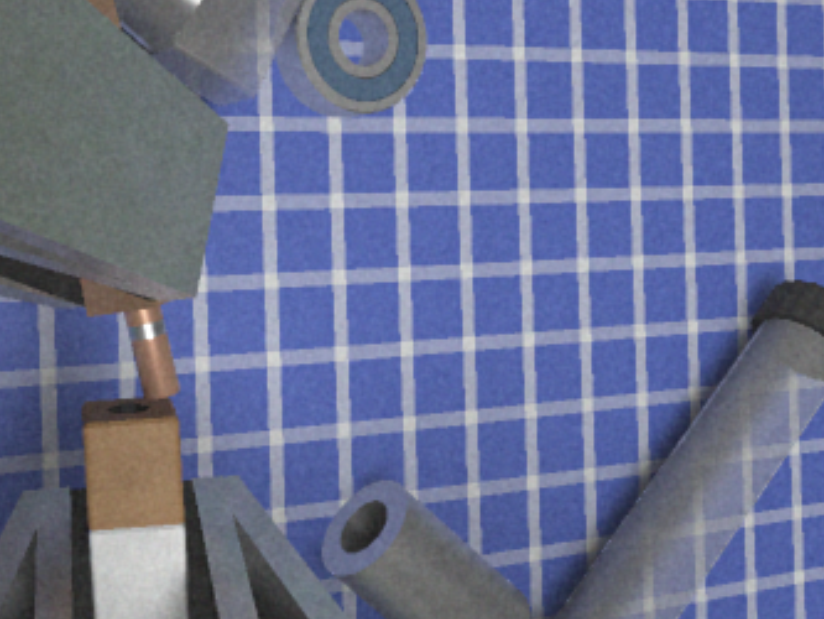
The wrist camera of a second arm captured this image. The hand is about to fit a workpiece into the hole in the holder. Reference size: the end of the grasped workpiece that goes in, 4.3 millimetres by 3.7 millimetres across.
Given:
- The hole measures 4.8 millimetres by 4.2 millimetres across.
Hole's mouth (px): (128, 408)
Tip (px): (162, 394)
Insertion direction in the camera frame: [0.06, 1.00, 0.08]
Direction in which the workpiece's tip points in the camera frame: [0.23, 0.97, 0.07]
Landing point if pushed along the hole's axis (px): (163, 405)
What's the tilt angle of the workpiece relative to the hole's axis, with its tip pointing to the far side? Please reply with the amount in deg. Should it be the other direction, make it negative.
0
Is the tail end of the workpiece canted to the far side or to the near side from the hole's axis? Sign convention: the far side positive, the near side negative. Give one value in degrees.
0
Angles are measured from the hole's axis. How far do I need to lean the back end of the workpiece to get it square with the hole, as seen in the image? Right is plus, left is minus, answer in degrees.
10°
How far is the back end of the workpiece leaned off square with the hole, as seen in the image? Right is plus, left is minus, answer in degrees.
-10°
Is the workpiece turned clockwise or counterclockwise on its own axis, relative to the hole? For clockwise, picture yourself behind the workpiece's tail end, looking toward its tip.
Clockwise
